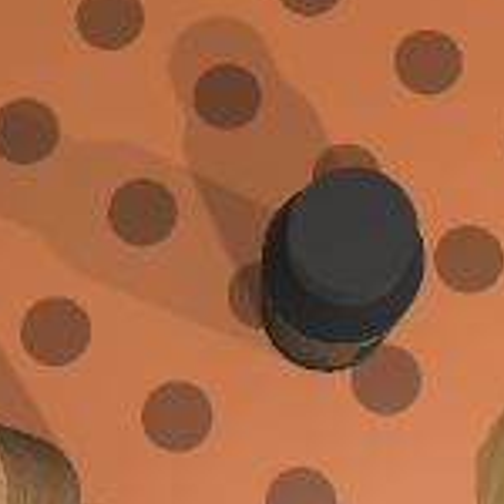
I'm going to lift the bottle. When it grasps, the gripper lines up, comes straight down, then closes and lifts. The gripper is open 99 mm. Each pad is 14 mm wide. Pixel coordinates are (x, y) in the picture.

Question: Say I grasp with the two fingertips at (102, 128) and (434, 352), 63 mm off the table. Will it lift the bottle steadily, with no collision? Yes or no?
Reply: Yes
